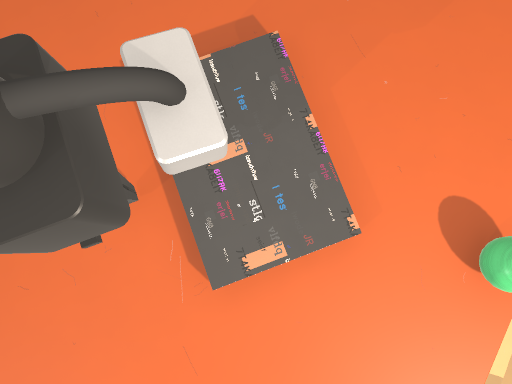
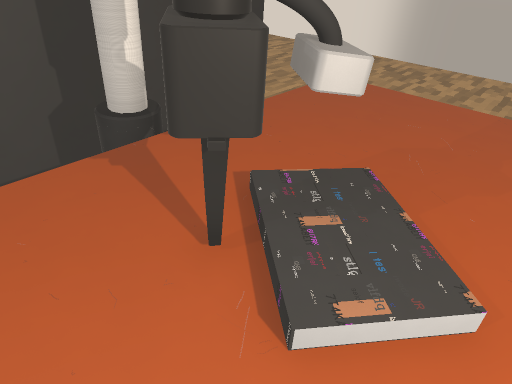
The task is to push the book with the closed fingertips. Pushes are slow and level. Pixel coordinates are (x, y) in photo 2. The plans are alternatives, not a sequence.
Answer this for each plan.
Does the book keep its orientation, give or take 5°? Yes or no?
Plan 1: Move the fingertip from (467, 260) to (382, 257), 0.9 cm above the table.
No
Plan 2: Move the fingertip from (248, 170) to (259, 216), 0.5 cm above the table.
No
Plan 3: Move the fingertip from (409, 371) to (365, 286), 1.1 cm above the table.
Yes
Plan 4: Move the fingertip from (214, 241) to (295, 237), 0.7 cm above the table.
Yes
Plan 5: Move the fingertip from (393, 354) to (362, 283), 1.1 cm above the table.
Yes
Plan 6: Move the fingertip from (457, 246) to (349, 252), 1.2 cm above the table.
No
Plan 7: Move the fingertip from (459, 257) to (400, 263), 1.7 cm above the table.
No
